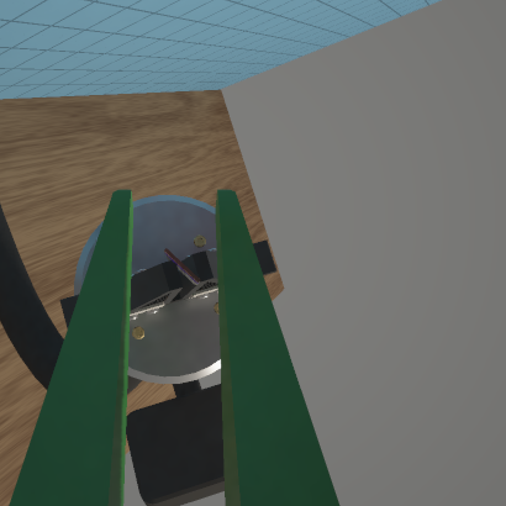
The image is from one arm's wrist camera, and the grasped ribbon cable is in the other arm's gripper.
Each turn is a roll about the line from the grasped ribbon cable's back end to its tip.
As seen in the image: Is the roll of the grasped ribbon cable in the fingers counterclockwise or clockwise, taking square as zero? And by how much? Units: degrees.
30° counterclockwise

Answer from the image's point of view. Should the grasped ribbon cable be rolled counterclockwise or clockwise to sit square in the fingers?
Clockwise

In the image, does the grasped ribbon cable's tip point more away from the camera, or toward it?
Toward

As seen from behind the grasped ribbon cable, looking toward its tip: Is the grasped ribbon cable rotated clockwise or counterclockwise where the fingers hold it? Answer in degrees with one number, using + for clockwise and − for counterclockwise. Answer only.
30

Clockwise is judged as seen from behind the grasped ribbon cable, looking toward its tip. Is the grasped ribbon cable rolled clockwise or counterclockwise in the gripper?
Clockwise
